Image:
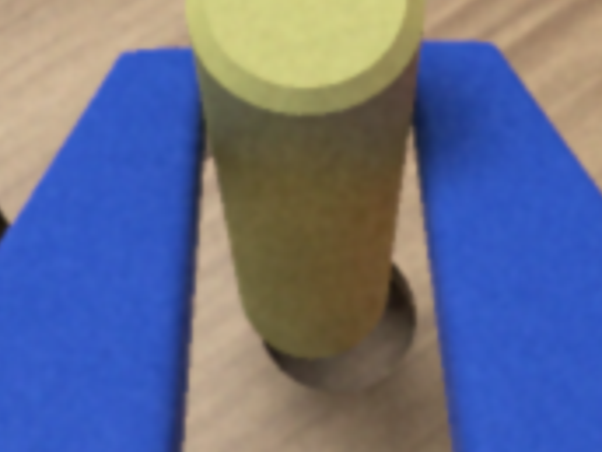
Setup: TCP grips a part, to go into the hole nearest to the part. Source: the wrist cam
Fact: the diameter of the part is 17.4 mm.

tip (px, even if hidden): (312, 286)
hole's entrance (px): (336, 314)
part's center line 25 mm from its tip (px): (311, 218)
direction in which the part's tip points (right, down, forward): [0.06, 0.45, 0.89]
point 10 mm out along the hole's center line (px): (332, 284)
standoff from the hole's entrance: 8.1 mm
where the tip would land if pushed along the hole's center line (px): (316, 310)
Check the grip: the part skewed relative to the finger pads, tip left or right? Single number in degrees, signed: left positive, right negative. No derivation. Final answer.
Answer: 0
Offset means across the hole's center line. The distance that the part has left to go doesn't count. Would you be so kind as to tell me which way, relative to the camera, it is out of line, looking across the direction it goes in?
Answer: Away from the camera
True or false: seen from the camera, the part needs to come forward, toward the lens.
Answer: True
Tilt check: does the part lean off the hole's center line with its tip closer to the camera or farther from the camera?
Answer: farther
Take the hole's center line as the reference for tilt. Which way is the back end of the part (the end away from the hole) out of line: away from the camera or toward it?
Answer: Toward it
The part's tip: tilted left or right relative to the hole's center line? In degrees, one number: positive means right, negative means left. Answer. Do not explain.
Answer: -2
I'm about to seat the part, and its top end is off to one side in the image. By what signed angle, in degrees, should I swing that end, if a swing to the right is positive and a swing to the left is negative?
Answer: -2°
